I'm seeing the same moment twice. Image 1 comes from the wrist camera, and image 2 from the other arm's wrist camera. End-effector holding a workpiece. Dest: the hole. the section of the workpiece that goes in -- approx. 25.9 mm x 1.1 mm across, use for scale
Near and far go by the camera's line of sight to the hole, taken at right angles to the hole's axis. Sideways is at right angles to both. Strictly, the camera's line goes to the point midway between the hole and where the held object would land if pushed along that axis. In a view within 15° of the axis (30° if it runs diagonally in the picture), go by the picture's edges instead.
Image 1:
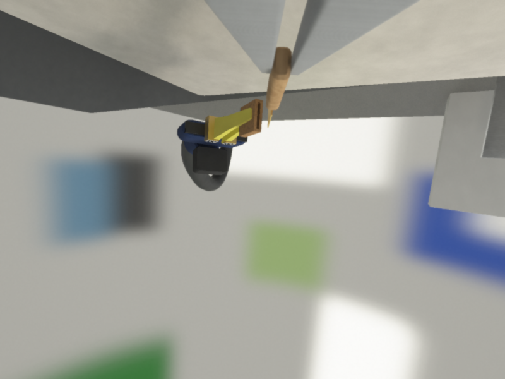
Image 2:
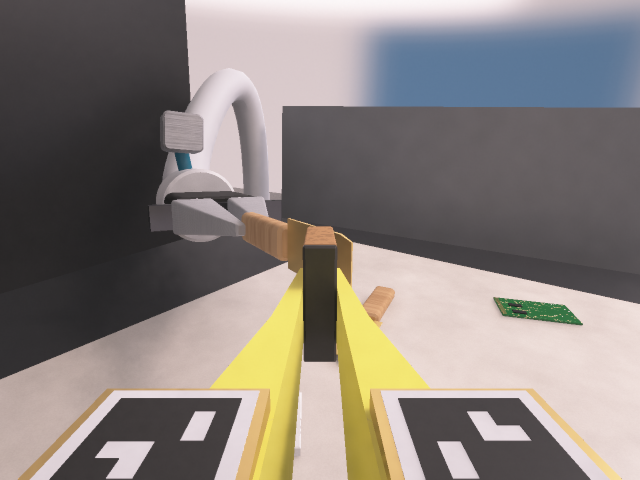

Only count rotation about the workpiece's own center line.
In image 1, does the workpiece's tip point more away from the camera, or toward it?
Away
